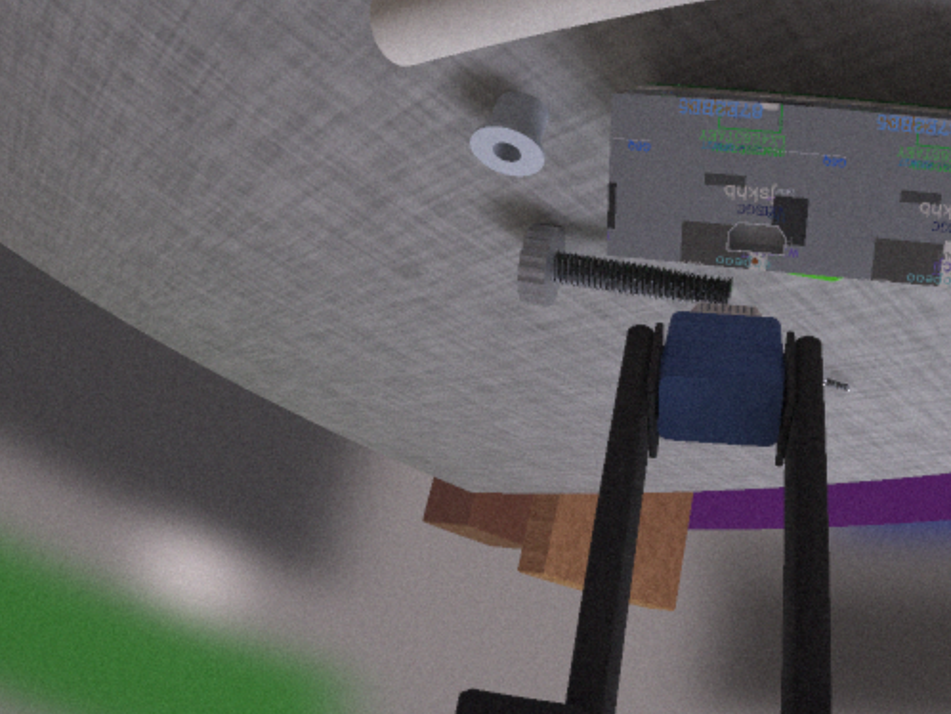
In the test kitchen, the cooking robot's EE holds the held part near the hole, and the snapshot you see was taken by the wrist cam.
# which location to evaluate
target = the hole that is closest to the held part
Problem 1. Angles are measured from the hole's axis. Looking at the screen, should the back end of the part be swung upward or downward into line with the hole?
upward
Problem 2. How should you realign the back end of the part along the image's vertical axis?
Tilt it up
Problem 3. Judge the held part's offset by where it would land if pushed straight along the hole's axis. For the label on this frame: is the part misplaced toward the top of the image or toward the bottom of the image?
Top
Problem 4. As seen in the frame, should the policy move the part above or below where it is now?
Below
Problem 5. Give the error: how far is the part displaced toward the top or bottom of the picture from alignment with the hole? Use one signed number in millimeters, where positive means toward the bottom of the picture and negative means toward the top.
-1.8 mm
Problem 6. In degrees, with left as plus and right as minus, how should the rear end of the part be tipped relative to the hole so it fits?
+5°
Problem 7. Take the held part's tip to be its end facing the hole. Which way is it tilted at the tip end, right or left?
left
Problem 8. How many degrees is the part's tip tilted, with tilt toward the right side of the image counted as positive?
-5°
